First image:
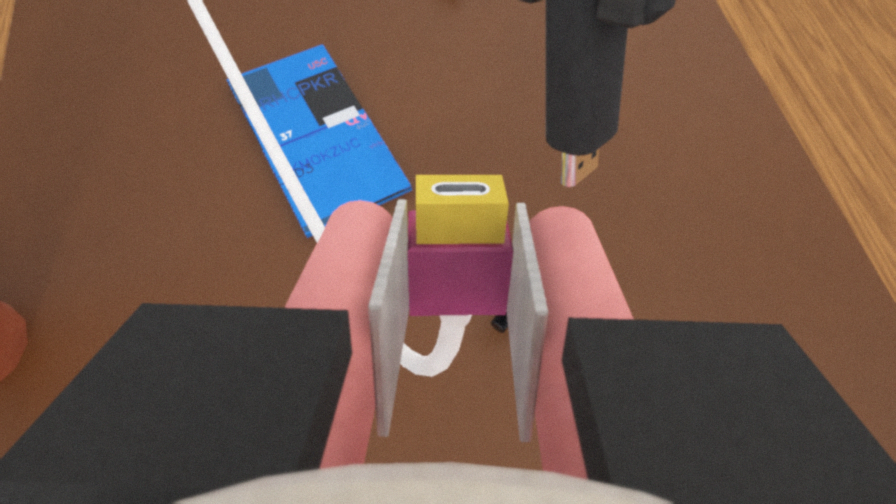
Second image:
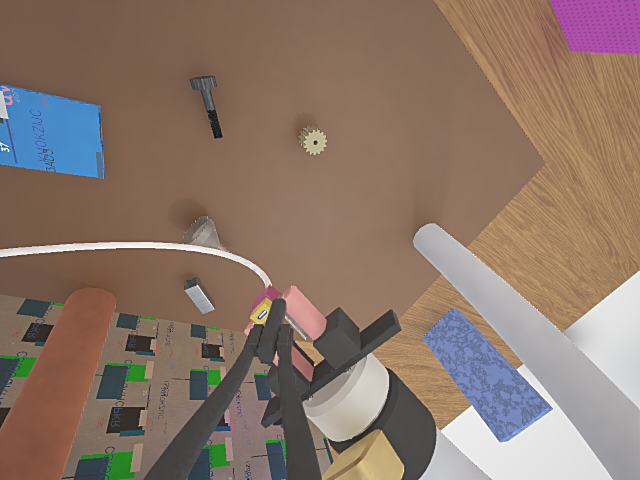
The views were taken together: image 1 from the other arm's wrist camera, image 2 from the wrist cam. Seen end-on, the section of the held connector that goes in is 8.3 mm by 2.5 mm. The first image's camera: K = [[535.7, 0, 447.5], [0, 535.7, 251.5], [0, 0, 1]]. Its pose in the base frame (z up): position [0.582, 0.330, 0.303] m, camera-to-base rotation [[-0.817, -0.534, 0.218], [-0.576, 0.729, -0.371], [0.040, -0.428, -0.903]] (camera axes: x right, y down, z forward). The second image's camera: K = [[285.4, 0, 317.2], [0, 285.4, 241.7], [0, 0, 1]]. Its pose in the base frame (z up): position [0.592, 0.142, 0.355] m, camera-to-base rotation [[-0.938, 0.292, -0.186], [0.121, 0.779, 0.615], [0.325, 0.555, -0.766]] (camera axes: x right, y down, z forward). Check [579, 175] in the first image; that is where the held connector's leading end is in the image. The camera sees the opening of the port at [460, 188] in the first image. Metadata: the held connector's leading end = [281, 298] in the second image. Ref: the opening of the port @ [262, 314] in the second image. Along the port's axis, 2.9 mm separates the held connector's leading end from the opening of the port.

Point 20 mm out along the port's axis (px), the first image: [465, 68]
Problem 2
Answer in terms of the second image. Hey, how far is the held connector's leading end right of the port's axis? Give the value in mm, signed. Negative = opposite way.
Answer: 8.9
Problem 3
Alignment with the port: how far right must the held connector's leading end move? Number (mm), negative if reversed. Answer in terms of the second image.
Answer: -8.9
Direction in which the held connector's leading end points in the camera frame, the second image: [0.06, -0.43, 0.90]
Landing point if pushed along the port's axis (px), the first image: [576, 190]
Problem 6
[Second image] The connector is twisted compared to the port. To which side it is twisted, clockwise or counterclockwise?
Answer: Counterclockwise
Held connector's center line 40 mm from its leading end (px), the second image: [267, 346]
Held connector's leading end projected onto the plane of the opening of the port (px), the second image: [282, 295]
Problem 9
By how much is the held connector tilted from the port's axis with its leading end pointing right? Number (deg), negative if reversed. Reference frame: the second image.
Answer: 1
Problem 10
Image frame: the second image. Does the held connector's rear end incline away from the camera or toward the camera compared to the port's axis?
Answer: Away
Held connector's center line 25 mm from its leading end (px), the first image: [587, 16]
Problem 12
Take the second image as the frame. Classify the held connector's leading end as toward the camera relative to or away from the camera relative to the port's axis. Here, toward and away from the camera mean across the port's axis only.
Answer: Toward
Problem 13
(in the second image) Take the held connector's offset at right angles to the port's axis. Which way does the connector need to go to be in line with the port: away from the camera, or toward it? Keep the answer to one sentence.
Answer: It needs to go away from the camera.
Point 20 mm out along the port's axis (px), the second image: [255, 333]
